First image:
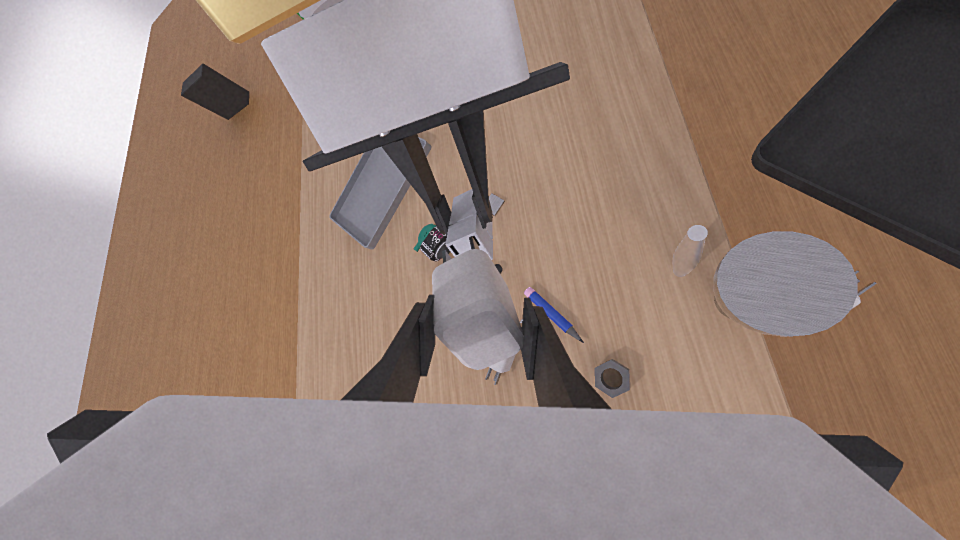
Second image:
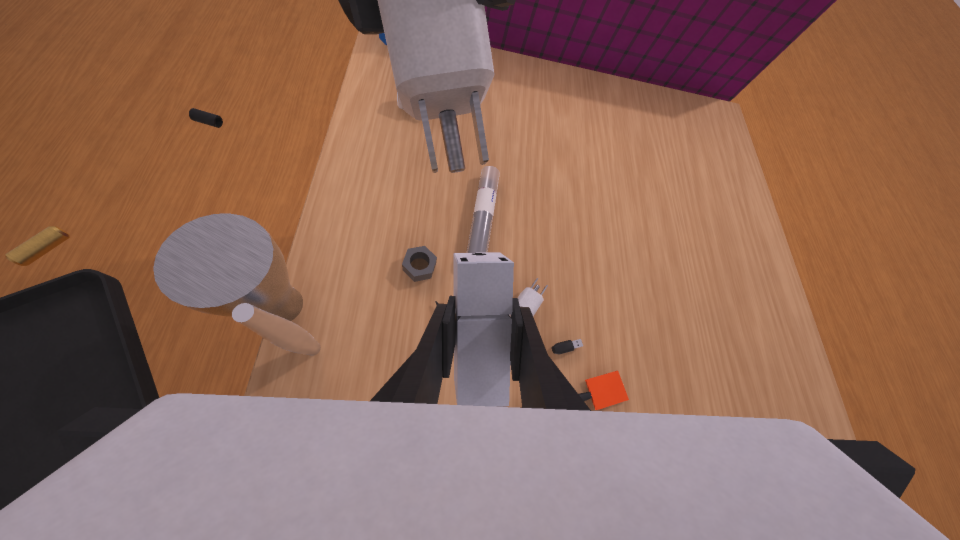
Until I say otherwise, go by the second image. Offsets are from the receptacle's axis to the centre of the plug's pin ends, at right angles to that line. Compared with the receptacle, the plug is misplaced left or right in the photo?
Left
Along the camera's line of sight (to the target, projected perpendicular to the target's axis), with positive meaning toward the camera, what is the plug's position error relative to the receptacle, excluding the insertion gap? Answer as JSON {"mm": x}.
{"mm": 17}
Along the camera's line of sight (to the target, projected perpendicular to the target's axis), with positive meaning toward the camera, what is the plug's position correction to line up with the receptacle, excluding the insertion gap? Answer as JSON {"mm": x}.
{"mm": -17}
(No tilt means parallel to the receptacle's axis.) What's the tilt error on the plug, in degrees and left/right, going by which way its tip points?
11° right
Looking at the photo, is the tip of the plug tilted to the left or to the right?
To the right.
